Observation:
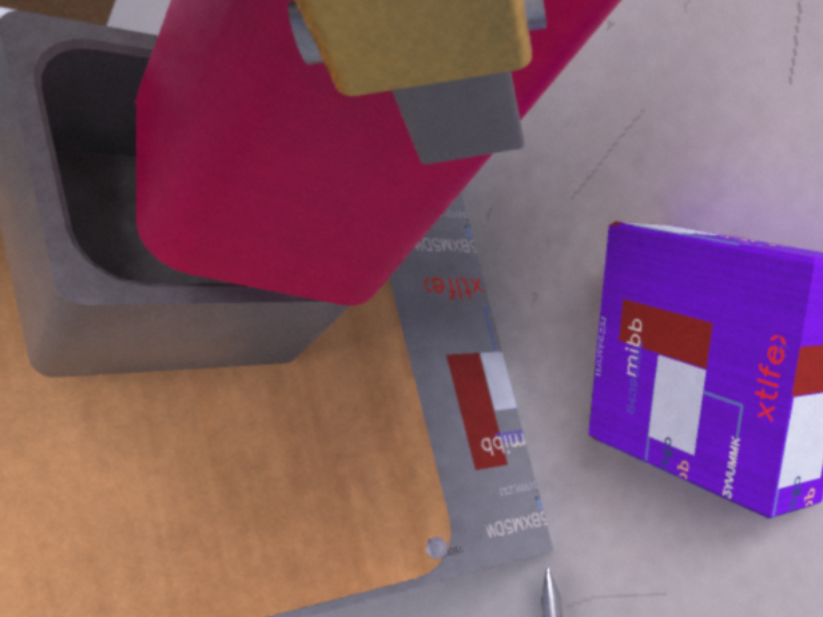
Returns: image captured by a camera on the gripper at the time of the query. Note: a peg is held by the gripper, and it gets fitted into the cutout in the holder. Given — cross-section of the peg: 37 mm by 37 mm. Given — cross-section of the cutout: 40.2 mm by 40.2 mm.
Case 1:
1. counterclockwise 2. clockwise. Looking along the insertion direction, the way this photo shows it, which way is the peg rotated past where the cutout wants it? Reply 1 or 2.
2

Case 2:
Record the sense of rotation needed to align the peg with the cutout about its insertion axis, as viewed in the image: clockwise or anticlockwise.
anticlockwise

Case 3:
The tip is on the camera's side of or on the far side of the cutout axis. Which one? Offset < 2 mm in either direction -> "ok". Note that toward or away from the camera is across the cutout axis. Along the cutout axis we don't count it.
Camera's side

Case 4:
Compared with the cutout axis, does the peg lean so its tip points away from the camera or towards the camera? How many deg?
9° towards

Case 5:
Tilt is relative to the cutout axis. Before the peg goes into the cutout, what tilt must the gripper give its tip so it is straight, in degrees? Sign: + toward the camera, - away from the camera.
-9°

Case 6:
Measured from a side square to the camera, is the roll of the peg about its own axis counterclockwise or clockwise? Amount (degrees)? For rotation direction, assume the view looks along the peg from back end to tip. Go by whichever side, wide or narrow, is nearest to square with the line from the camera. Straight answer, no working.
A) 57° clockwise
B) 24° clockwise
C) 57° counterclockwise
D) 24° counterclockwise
D
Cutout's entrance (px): [199, 168]
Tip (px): [264, 194]
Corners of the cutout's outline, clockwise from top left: [31, 35], [292, 78], [342, 281], [84, 280]
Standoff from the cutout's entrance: 9.2 mm
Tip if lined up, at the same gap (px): [214, 140]
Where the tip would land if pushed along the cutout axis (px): [247, 219]
